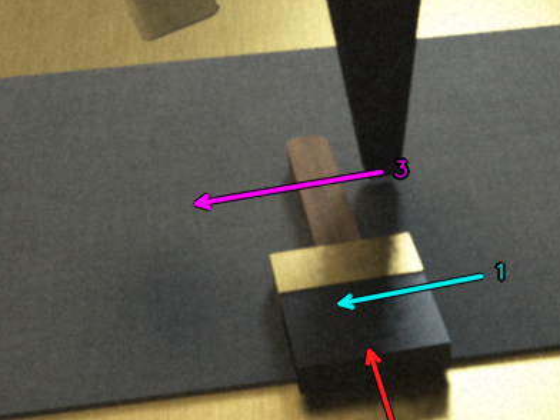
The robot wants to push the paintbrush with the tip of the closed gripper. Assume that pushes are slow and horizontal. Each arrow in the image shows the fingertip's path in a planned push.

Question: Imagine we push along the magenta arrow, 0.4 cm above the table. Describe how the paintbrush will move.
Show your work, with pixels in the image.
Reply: The push goes from [381, 172] to [196, 203].
In the image, it goes mostly left.
The center of mass is at [344, 268]. Projected to the push's height, it's at [344, 273].
The push's line passes above the center of mass.
Pushing left, above the center of mass, turns it counterclockwise.
Answer: It slides, and turns counterclockwise by about 35° (seen from above).
